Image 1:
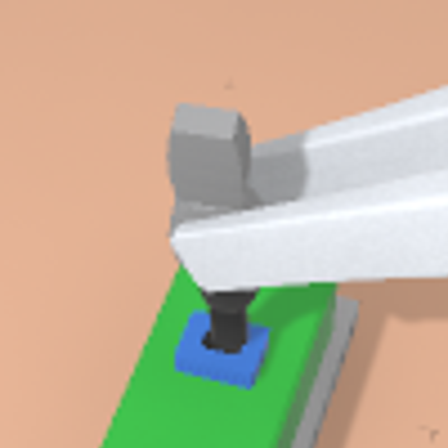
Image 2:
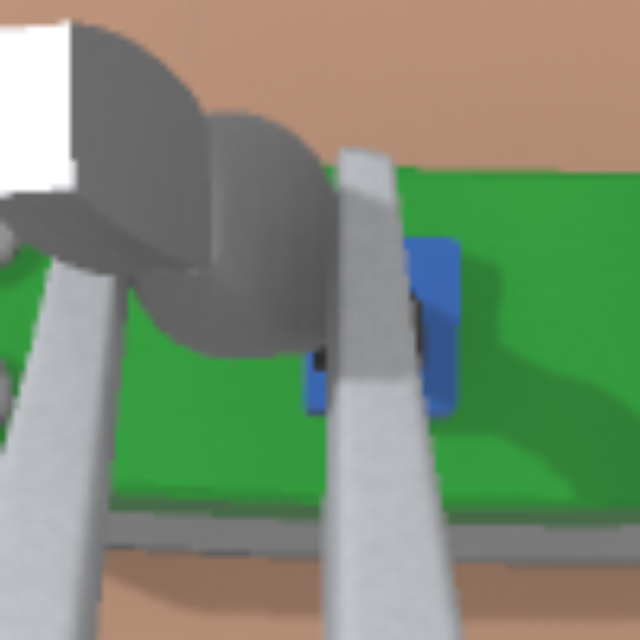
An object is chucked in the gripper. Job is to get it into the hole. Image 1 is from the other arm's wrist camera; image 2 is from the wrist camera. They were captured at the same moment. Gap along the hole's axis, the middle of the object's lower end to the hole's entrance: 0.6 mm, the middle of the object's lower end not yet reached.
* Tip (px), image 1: [230, 334]
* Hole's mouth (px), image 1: [222, 342]
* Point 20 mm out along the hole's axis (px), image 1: [228, 234]
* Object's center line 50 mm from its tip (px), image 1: [208, 149]
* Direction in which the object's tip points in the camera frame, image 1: [0.14, 0.45, 0.88]
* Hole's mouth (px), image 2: [383, 323]
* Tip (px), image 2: [402, 335]
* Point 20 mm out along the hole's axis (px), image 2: [409, 261]
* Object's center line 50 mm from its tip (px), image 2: [87, 146]
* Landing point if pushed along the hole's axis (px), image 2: [401, 337]
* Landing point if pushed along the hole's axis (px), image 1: [230, 337]
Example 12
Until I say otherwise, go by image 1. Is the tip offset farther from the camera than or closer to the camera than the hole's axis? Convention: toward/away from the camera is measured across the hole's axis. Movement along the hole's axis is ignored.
Farther
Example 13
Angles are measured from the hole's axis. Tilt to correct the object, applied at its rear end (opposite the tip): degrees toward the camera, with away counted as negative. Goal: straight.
-18.3°
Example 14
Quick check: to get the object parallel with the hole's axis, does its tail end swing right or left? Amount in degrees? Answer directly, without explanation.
Right, 4.1°
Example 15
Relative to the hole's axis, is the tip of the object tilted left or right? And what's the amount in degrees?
Right, 4.1°
